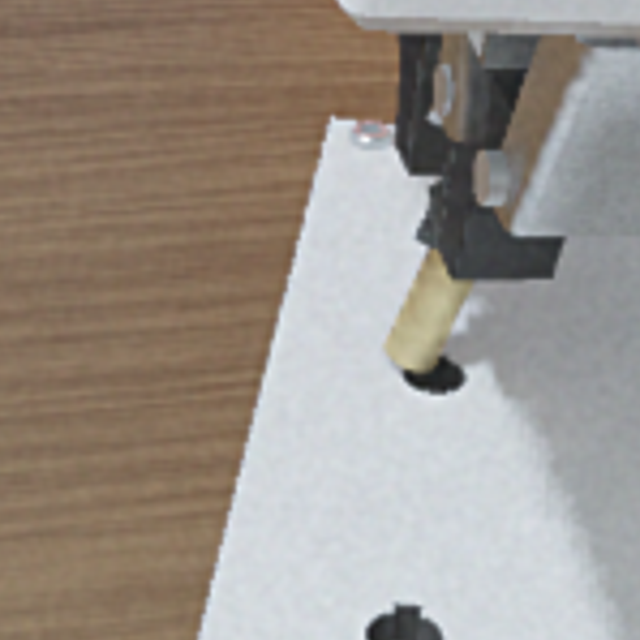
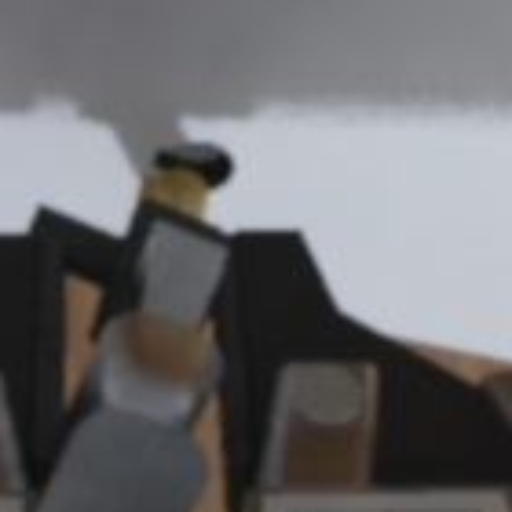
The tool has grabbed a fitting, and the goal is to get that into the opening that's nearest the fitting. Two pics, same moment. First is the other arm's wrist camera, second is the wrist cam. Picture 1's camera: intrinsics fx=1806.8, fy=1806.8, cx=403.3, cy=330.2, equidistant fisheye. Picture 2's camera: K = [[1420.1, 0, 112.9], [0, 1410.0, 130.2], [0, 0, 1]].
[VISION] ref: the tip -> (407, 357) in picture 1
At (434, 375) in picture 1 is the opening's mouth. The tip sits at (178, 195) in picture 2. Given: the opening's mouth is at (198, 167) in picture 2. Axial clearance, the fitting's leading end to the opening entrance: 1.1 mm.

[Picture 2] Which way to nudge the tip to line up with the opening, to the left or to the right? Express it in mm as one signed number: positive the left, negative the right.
-1.9
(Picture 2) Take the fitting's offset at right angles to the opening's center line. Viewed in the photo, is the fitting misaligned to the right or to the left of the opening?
Left
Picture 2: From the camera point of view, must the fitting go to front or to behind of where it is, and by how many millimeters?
To front, 2.4 mm
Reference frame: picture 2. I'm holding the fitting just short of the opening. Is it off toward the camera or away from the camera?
It's off away from the camera.
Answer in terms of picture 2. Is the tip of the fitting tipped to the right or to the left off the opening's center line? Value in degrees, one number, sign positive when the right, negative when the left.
5
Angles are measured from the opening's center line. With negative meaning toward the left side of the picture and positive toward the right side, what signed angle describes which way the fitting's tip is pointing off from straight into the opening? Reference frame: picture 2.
+5°
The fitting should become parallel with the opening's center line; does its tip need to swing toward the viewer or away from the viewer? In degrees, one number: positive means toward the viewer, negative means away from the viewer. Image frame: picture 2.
20
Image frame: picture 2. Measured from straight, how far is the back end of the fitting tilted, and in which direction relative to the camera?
20°, toward the camera
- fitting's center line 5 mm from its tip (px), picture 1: (427, 315)
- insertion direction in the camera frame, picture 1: [-0.08, 0.84, 0.54]
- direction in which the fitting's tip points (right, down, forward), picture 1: [-0.39, 0.85, 0.36]
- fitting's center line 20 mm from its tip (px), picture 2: (156, 296)
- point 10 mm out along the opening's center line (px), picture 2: (199, 246)
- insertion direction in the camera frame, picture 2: [0.04, -0.66, 0.75]
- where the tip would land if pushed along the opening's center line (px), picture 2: (178, 187)
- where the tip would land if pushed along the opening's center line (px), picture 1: (406, 366)
